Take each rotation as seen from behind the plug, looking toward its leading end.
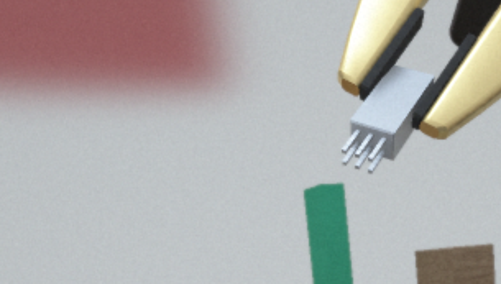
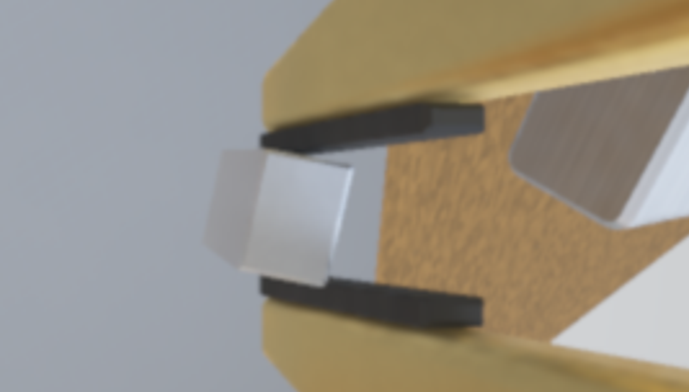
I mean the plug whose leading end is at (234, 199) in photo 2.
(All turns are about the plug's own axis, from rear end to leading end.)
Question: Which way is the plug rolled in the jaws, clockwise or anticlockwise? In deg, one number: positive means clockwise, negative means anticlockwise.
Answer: 11.2
